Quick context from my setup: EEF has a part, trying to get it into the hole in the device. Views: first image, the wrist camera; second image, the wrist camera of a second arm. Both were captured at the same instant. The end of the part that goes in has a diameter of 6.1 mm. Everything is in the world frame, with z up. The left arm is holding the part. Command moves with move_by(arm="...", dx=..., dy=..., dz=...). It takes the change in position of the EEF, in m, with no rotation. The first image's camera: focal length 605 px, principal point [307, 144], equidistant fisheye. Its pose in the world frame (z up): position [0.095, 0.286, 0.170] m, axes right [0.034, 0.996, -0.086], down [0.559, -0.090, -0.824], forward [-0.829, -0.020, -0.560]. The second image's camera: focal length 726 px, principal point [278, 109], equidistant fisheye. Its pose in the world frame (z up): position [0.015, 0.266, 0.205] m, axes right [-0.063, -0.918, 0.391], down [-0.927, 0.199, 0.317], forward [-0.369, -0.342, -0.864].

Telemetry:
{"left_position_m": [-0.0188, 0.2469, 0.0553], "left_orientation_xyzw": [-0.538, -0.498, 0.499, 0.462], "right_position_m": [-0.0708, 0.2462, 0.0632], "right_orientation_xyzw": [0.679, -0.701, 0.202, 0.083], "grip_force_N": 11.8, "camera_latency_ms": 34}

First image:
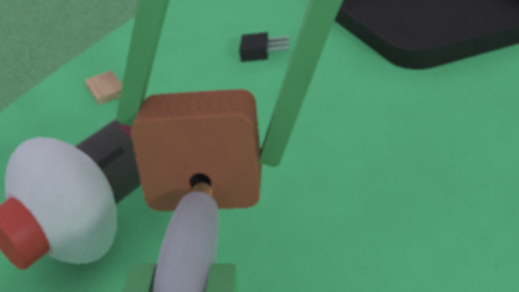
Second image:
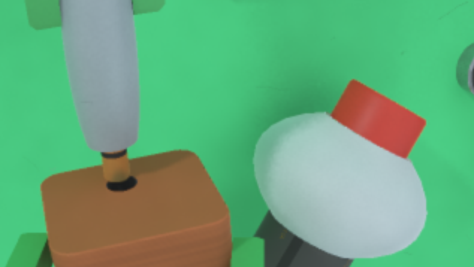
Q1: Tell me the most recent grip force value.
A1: 11.8 N
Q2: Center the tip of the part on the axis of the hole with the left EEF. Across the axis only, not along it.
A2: move_by(arm="left", dx=-0.0002, dy=-0.0004, dz=0.0025)
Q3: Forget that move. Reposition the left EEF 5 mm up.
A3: move_by(arm="left", dx=0.0000, dy=0.0000, dz=0.0050)
